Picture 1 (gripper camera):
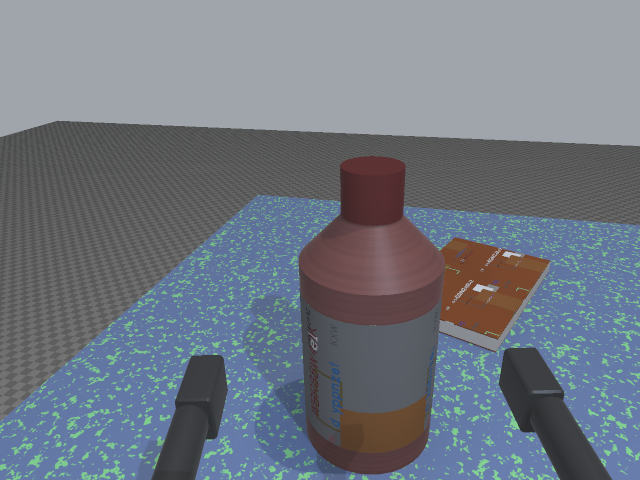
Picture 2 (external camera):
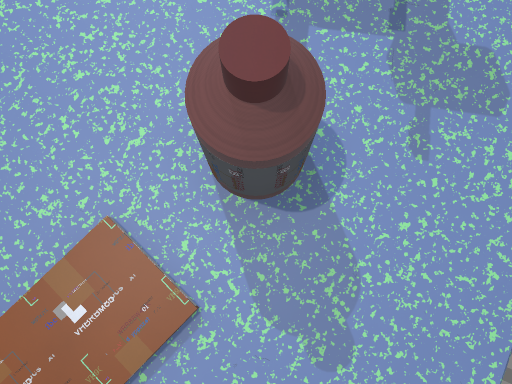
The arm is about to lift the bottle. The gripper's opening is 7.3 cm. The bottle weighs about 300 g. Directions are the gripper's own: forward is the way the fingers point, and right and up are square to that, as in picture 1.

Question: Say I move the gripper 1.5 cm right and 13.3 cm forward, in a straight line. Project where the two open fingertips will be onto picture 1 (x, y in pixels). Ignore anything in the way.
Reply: (298, 196) and (442, 193)

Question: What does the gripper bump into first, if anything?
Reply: Nothing
